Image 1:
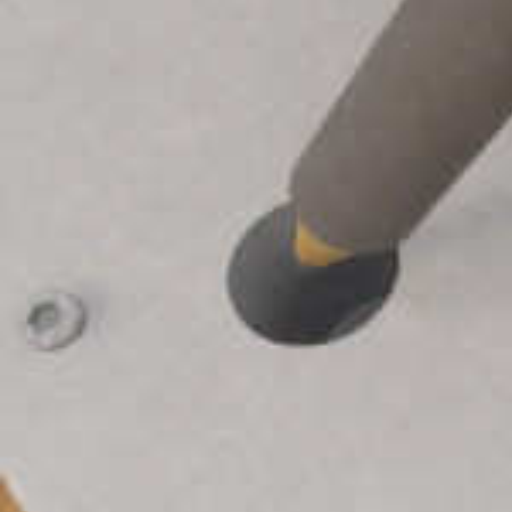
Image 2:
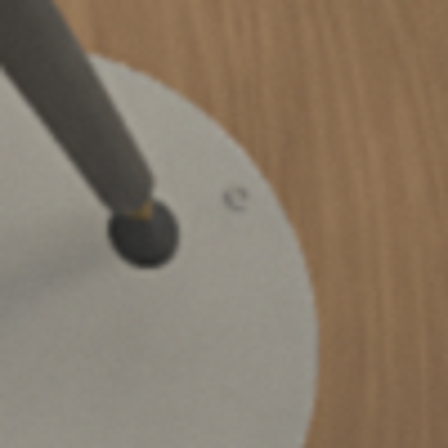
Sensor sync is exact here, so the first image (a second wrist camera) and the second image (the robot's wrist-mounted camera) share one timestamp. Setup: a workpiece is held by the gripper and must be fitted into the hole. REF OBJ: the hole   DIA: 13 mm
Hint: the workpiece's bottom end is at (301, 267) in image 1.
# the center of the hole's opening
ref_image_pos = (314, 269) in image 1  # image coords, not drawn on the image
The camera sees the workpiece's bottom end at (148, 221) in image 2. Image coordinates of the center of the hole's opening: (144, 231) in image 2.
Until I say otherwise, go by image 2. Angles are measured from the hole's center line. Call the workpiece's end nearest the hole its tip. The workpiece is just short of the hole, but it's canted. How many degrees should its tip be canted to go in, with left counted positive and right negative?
+30°
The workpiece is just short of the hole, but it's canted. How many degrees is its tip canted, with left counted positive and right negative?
-30°
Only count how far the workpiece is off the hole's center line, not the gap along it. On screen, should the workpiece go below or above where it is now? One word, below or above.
below
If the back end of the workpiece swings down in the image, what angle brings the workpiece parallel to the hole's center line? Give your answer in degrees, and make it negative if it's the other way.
1
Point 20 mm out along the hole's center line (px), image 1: (217, 158)
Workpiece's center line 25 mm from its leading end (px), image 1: (383, 160)
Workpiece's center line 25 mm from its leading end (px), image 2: (114, 168)
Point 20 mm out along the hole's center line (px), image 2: (187, 185)
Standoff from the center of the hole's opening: 2.4 mm
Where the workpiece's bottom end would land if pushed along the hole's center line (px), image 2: (143, 226)
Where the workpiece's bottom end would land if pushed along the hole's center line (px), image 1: (312, 279)
